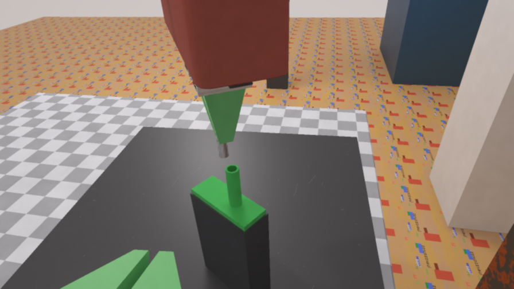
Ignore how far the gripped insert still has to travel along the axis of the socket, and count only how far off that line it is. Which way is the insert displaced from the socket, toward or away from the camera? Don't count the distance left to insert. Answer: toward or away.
toward

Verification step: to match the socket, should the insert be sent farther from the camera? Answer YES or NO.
YES

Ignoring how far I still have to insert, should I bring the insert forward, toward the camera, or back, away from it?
I should bring it back.

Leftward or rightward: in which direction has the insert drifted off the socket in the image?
Leftward
